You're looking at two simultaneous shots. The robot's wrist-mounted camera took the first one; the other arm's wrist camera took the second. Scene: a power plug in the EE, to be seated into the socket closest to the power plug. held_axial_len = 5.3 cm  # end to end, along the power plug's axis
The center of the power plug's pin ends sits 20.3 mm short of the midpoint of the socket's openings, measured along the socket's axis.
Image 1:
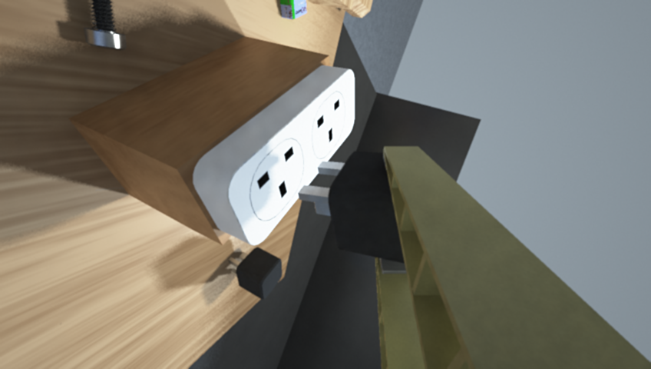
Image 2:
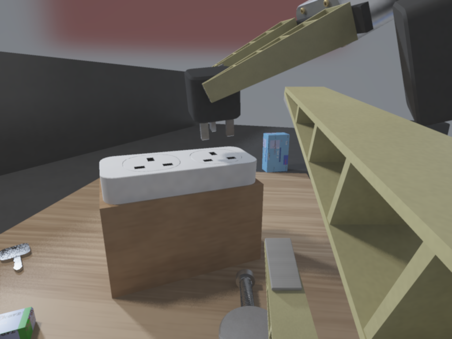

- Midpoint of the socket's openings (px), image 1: (280, 179)
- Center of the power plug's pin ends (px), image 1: (313, 194)
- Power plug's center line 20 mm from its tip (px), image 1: (350, 199)
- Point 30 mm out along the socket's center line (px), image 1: (329, 197)
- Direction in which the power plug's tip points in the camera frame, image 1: [-0.92, -0.11, 0.37]
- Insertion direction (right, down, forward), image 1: [-0.88, -0.29, 0.37]
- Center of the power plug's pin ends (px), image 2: (215, 133)
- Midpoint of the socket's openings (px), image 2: (215, 155)
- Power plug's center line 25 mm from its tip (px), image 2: (213, 105)
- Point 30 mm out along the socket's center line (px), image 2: (216, 122)
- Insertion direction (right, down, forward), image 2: [-0.03, 0.94, 0.35]
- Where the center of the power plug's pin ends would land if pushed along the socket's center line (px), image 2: (214, 155)
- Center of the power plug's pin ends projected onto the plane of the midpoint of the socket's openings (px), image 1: (281, 182)

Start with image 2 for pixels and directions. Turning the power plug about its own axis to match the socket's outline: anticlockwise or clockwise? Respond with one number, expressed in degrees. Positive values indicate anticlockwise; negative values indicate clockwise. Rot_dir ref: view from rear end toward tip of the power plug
7

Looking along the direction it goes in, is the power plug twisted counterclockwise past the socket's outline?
No.

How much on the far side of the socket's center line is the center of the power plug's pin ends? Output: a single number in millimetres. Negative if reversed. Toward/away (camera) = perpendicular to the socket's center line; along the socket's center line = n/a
2

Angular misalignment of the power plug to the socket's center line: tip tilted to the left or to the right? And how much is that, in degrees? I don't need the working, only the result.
4 deg right

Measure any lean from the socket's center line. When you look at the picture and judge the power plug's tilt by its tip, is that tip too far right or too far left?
The tip is too far right.

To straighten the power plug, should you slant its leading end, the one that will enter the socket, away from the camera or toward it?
toward

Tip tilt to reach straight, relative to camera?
10° toward the camera.

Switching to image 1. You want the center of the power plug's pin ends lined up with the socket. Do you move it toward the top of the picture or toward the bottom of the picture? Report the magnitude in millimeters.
1 mm up
